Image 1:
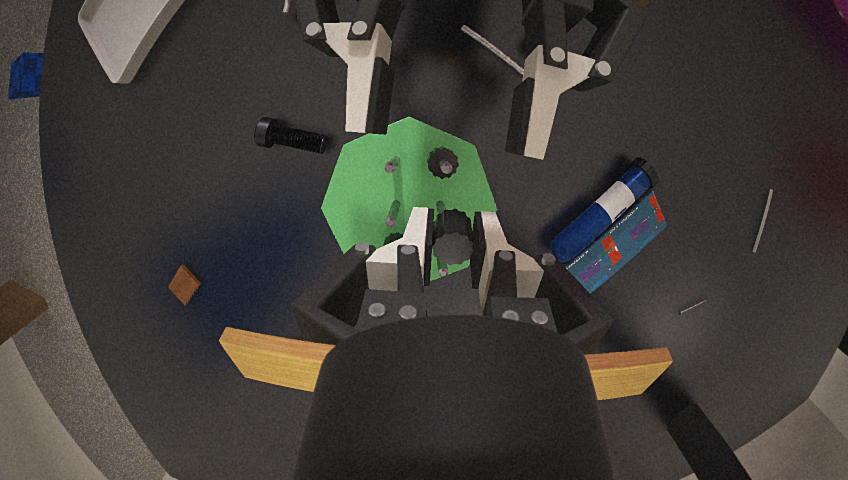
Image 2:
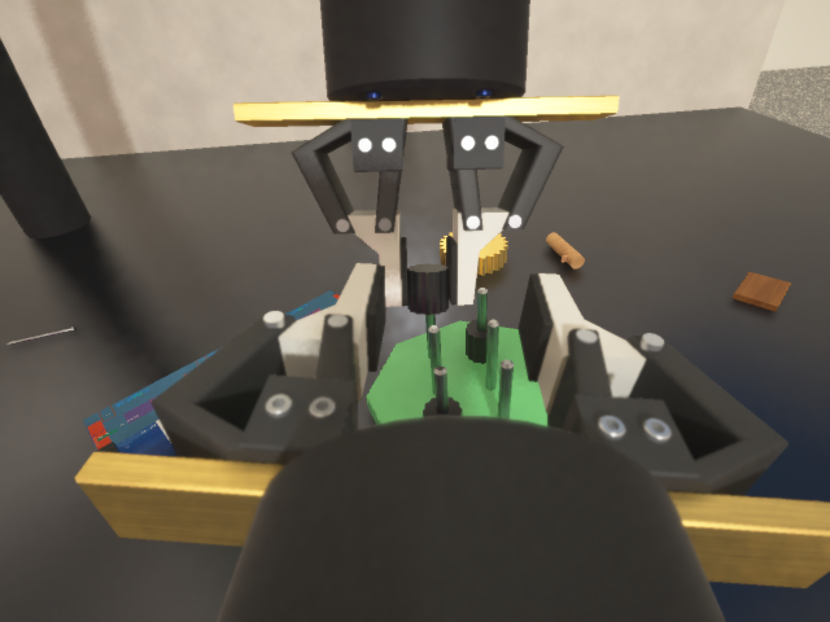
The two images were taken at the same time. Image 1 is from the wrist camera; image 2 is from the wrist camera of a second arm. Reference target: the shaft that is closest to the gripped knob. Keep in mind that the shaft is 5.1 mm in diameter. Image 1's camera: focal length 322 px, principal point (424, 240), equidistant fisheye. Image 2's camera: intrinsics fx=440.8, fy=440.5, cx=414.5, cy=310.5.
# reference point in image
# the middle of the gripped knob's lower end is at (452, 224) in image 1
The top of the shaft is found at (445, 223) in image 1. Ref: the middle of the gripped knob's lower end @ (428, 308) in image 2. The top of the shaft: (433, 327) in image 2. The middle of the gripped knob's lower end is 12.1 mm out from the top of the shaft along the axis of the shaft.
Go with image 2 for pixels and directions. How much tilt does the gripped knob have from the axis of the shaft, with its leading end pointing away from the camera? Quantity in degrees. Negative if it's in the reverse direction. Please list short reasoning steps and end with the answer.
Leading end at (428, 308)
10 mm back along its center line: (427, 285)
If it were straight, that would be at (426, 288)
The difference has a component of 4.2 px away from the camera
At about 1.36 px/mm, that's 4.2 / 1.36 = 3.1 mm
Its tail end leans asin(3.1 / 10) = 18° that way, so its leading end points toward the camera
=> -18
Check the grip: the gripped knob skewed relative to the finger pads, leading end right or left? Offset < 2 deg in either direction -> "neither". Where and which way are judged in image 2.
neither
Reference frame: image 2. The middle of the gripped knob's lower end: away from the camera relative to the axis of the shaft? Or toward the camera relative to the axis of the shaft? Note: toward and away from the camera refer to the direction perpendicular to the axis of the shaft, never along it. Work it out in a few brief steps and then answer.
Image 2: leading end at (428, 308), shaft at (433, 327)
Image 1: leading end at (452, 224), shaft at (445, 223)
Let g be the gap along the axis, d the offset away from image 2's camera, and s the offset to the right in image 2
s ≈ -1.9 mm
In image 2 it looks 7.6 mm out along the axis: 0.79 g + 0.62 d = 7.6
In image 1 it looks 1.3 mm out along the axis: 0.29 g + 0.9 d - 0.32 s = 1.3
Solving: g = 12.1 mm, d = -3.1 mm
=> toward
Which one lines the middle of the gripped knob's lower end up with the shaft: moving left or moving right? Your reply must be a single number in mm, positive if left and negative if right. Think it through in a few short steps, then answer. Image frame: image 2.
Leading end at (428, 308), shaft at (433, 327)
Gap along the axis ≈ 12.1 mm
Pushed straight on, it lands at (429, 331)
Its miss has a component of 4.4 px left
Scale that way ≈ 2.33 px/mm
Offset = 4.4 / 2.33 = 1.9 mm
=> -1.9
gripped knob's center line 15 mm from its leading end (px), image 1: (453, 246)
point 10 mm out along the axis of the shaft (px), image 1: (447, 229)
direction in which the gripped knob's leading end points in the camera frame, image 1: [0.06, -0.60, 0.80]
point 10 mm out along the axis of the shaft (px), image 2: (432, 308)
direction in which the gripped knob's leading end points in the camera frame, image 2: [0.02, 0.95, 0.31]
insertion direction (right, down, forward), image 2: [0.07, 0.81, 0.59]
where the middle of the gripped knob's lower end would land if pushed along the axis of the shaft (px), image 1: (449, 217)
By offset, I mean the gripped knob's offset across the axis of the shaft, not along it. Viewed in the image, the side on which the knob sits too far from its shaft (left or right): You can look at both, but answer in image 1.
Right
